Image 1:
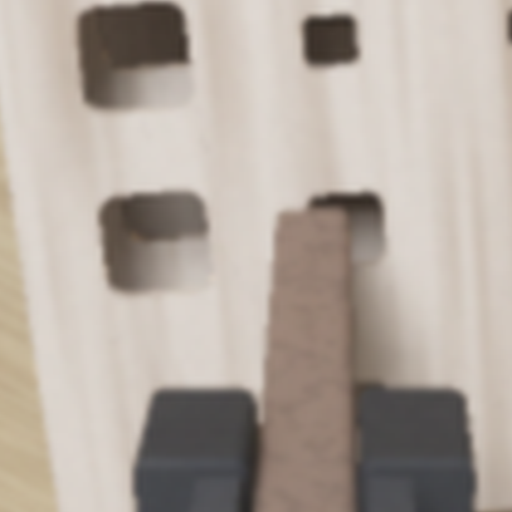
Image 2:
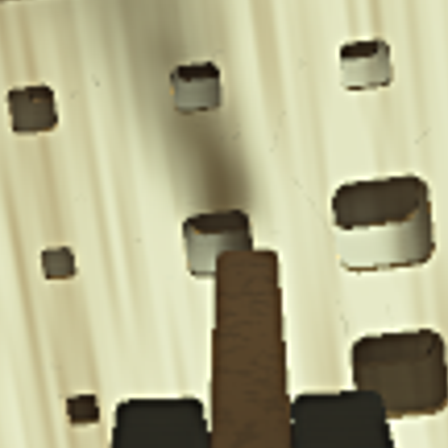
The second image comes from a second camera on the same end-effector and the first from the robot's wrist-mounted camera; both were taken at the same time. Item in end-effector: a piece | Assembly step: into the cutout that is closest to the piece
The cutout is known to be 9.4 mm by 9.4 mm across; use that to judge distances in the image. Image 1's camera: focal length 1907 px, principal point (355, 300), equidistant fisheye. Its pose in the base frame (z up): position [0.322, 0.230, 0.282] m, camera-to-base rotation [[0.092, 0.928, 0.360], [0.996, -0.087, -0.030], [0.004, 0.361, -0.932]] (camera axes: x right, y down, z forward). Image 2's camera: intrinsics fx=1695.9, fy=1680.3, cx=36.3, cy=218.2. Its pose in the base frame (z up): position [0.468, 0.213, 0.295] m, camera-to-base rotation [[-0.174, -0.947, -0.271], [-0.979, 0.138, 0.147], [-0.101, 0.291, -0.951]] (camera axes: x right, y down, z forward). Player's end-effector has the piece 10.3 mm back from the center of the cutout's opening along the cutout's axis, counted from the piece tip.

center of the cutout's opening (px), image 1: (346, 230)
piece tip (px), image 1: (312, 244)
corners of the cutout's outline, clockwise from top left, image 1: (303, 195), (382, 189), (388, 264), (309, 270)
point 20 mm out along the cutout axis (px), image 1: (345, 290)
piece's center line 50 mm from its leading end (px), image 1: (308, 440)
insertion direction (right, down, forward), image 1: [0.00, -0.36, 0.93]
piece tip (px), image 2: (247, 279)
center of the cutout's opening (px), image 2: (218, 244)
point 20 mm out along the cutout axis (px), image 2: (218, 291)
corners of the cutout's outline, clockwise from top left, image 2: (180, 216), (248, 208), (256, 271), (189, 279)
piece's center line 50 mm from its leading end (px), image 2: (250, 426)
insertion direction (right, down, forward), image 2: [0.10, -0.29, 0.95]
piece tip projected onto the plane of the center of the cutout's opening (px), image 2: (246, 255)
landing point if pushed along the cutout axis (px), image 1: (313, 214)
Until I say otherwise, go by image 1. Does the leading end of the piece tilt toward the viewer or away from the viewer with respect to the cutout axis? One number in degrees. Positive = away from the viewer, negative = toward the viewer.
-1
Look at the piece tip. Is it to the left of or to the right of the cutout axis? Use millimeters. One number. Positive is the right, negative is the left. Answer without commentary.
-3.9
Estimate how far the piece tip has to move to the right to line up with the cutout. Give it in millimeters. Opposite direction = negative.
3.9
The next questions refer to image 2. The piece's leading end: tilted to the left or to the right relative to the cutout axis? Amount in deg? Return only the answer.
right, 1°
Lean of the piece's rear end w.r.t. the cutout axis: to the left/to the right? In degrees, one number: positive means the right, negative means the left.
-1
